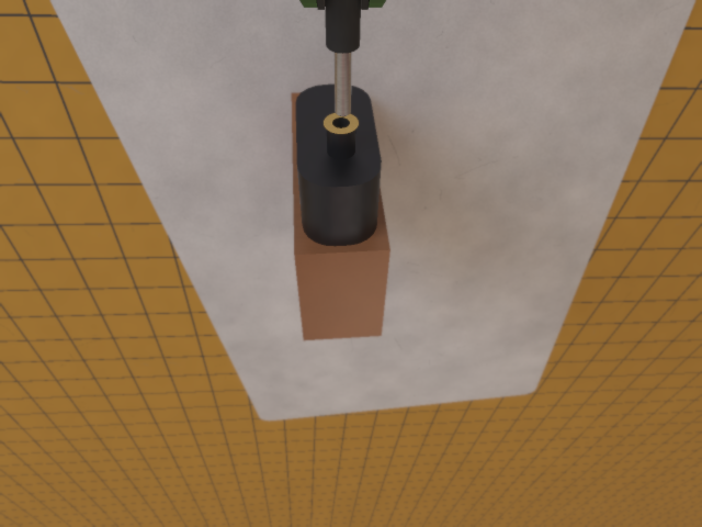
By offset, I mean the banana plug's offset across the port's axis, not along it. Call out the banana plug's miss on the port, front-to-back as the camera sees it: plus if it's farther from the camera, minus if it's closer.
-3.3 mm
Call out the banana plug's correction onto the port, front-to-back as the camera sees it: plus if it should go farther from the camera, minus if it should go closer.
+3.3 mm
